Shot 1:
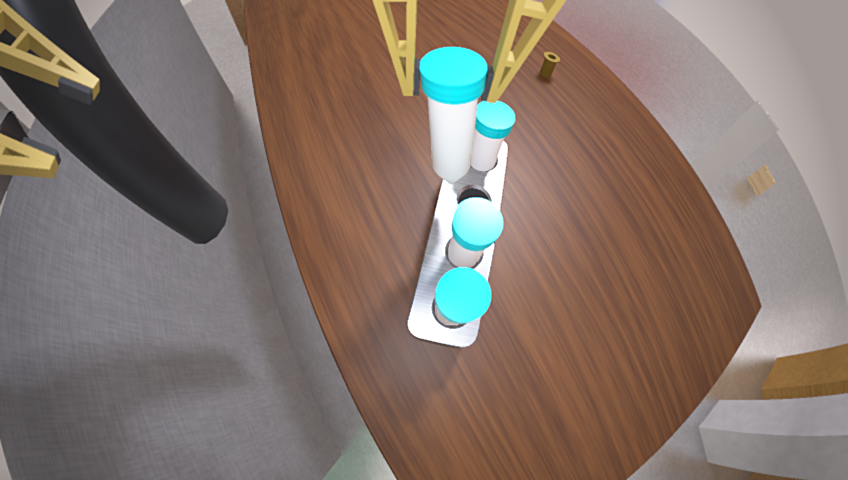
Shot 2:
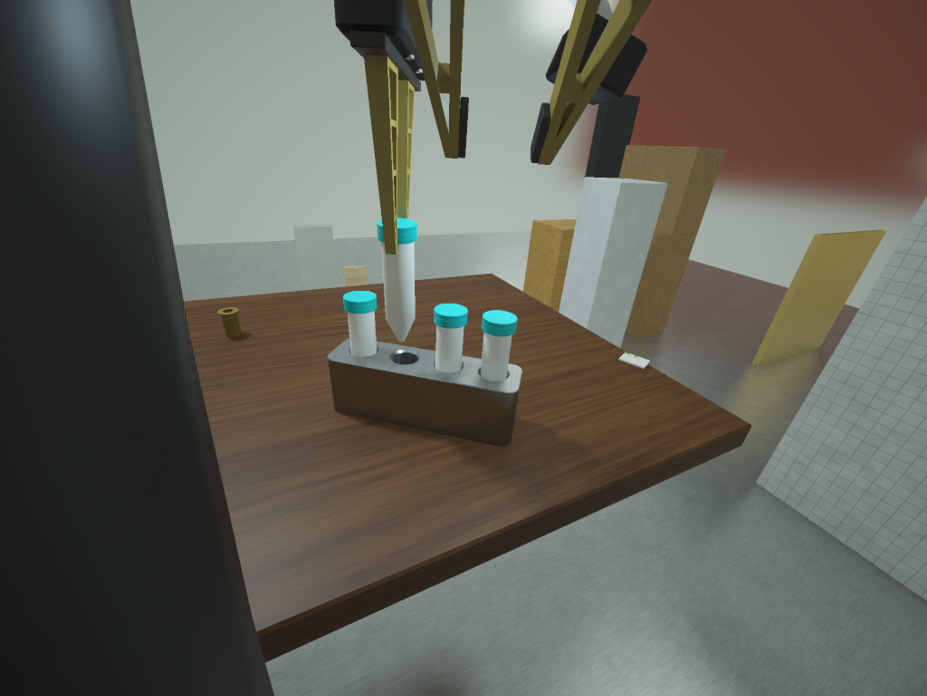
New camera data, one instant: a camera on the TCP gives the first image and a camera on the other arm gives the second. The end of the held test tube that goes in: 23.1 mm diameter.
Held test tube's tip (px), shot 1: (450, 180)
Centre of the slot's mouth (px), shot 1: (474, 200)
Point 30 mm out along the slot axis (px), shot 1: (481, 179)
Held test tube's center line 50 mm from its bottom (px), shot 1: (452, 131)
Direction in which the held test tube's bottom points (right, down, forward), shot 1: [0.06, 0.35, 0.94]
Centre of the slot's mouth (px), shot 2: (405, 356)
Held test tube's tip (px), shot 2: (401, 339)
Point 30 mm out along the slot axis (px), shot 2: (404, 326)
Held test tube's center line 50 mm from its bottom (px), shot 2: (399, 283)
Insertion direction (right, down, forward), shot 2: [-0.06, 0.88, 0.47]
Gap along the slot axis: 27.8 mm
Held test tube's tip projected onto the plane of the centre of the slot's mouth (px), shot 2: (401, 368)
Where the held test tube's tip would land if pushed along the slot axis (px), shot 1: (447, 200)
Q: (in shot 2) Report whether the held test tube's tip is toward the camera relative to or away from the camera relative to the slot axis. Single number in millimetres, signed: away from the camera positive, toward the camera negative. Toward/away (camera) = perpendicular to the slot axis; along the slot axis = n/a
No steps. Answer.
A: -20.4
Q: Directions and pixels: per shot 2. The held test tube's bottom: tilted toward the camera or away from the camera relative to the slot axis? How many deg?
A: Away, 4°
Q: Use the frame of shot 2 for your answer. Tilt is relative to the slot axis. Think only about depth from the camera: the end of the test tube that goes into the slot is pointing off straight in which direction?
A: Away from the camera
